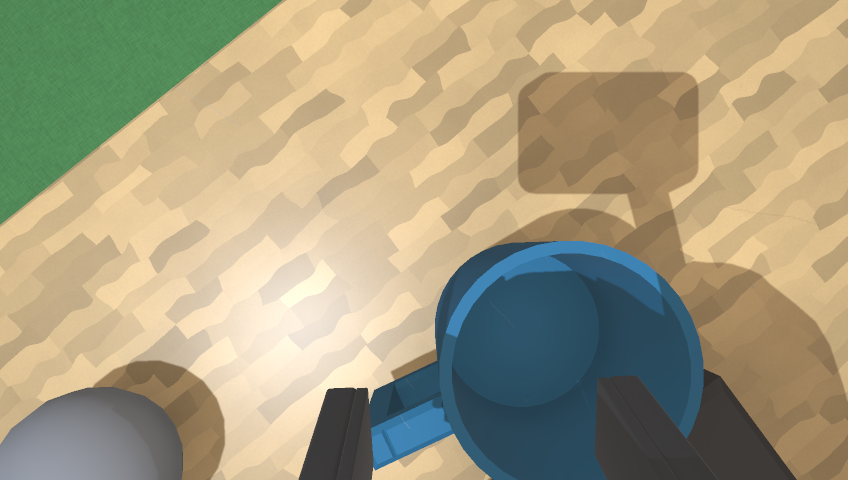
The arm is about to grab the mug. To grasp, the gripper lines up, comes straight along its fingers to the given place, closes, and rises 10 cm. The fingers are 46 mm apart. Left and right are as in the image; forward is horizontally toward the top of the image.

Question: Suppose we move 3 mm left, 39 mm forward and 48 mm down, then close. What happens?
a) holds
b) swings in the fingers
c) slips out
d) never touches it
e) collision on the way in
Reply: e

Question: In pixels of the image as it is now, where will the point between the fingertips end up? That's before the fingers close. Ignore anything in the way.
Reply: [456, 236]

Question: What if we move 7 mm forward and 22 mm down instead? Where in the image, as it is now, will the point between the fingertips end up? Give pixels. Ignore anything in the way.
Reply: [474, 363]

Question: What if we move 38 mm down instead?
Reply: [468, 377]

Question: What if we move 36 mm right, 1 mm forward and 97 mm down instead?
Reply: [552, 336]
